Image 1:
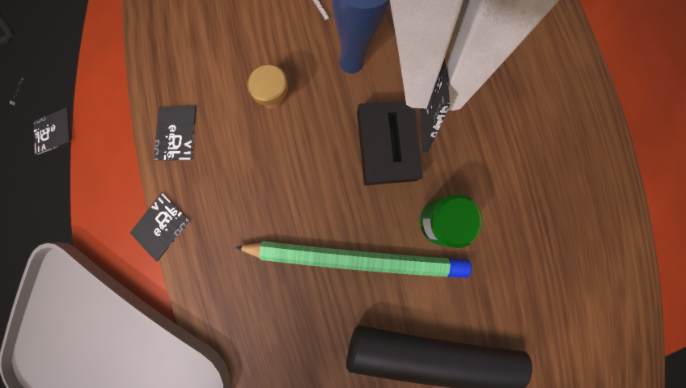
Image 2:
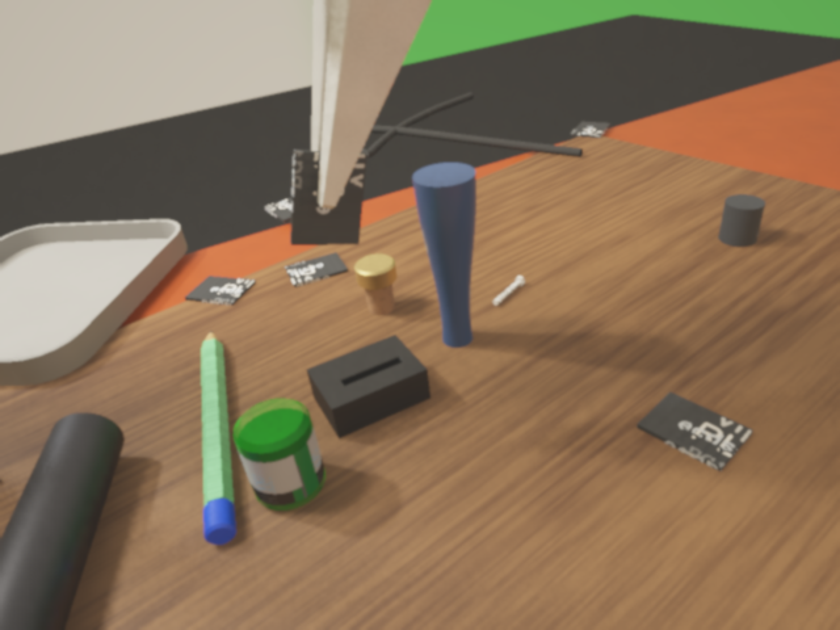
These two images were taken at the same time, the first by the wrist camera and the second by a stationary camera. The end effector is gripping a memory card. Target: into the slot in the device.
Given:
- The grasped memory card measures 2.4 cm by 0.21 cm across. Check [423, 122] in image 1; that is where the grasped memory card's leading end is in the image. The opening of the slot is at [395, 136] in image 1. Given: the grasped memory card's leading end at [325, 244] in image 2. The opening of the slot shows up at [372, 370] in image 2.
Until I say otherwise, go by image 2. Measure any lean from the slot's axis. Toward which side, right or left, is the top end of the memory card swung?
right
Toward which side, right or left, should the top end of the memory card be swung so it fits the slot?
left
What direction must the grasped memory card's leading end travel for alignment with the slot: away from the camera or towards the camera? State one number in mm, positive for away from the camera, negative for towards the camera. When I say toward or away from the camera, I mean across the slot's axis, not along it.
2
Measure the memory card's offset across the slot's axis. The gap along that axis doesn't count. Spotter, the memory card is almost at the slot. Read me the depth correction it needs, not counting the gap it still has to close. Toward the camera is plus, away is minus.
-2 mm
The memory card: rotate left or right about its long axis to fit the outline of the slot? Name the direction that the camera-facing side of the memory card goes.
right
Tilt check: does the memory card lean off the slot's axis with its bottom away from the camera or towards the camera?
towards
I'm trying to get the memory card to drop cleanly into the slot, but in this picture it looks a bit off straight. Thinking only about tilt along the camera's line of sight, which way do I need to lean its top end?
Toward the camera
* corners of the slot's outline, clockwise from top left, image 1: [388, 112], [396, 112], [401, 161], [393, 161]
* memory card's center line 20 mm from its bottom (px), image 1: [434, 92]
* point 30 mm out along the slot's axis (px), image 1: [406, 121]
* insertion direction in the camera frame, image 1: [-0.03, 0.07, 1.00]
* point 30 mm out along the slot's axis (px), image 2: [360, 309]
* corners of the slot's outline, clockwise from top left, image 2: [340, 379], [398, 356], [403, 361], [344, 385]
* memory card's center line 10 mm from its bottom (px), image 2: [326, 216]
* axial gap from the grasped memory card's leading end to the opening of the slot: 60 mm
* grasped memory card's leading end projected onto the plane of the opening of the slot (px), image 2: [353, 377]
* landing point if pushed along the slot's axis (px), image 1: [395, 152]
